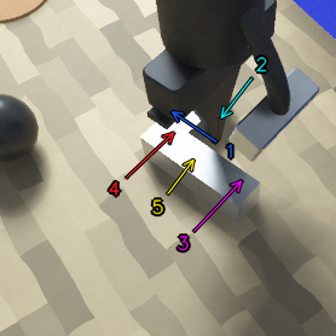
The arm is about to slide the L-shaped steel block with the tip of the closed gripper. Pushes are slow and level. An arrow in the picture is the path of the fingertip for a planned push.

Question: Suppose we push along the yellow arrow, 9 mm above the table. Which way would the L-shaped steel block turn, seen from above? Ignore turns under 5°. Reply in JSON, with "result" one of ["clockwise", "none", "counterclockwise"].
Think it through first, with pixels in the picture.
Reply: The push goes from (167, 193) to (193, 160).
In the picture, it goes mostly up.
The center of mass is at (199, 148).
The push's line passes through the center of mass.
Pushing up, through the center of mass, slides it with almost no turn.
Answer: {"result": "none"}
